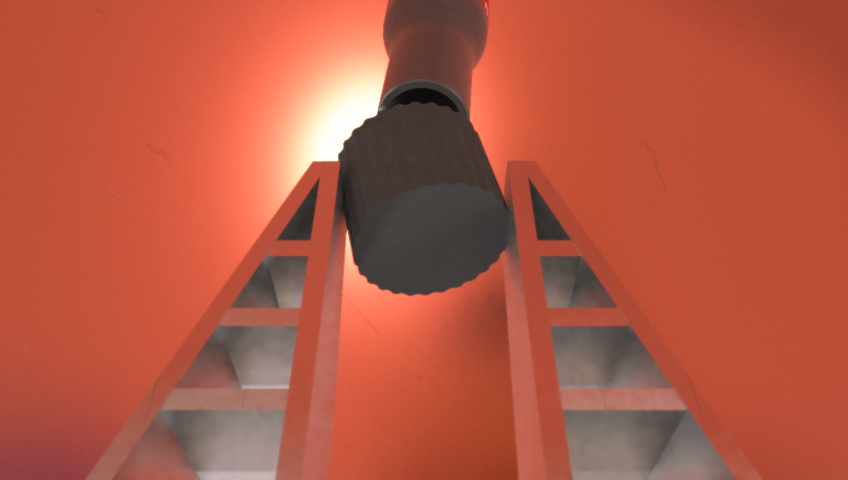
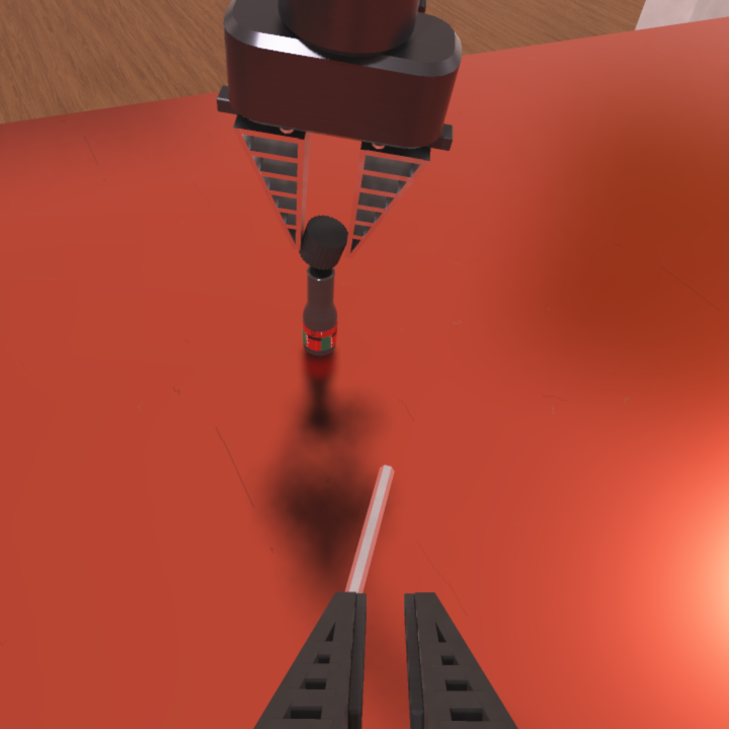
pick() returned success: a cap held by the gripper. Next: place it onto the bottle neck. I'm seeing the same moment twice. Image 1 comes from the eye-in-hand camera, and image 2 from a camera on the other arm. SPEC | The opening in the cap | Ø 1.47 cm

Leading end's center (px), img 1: (409, 162)
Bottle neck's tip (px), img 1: (422, 122)
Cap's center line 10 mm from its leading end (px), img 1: (424, 212)
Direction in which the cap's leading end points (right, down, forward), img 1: [-0.21, -0.72, 0.66]
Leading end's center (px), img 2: (319, 253)
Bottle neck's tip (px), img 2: (320, 270)
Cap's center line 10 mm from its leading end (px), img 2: (324, 239)
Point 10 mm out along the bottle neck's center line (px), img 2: (321, 254)
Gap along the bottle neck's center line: 10.6 mm
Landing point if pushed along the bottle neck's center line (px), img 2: (318, 270)
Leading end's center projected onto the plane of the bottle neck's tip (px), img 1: (415, 122)
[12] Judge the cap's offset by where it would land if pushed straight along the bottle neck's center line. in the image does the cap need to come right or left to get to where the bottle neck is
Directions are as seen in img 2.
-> right
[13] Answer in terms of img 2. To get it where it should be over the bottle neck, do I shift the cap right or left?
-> right
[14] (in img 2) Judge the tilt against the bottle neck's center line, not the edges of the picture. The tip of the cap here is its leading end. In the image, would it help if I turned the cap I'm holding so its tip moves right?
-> Yes
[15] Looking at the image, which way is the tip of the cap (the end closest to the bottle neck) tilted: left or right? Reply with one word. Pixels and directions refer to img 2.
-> left
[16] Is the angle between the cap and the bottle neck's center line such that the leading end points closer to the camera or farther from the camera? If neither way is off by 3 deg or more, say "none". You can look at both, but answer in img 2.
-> Farther
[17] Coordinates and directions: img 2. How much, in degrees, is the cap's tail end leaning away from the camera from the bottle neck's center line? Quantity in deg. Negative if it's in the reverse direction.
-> -9
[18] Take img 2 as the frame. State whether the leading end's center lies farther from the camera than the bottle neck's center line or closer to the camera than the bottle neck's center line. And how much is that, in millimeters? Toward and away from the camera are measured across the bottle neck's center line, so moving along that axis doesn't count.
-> 0.1 mm farther
